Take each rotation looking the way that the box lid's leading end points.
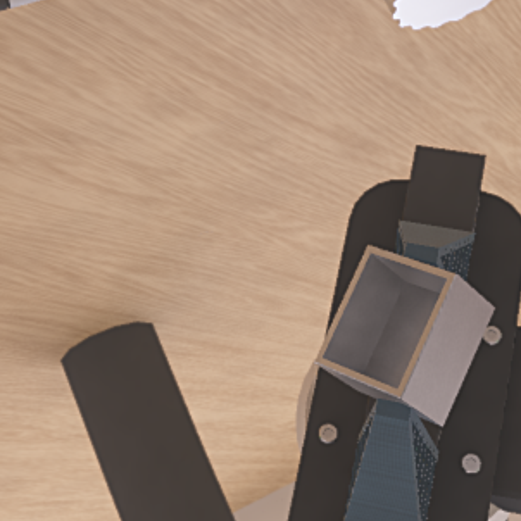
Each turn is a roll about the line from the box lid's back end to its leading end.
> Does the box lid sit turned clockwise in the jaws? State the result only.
No
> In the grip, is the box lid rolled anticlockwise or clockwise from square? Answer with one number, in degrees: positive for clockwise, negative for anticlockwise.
-16
